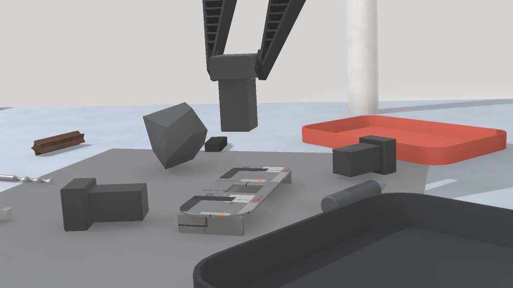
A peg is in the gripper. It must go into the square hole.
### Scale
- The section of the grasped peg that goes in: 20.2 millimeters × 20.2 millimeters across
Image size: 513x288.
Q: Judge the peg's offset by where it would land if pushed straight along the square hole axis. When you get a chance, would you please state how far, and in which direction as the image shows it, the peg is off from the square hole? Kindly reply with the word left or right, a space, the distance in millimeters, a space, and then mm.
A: left 1.2 mm

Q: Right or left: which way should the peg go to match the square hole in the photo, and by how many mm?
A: Right, 1.2 mm
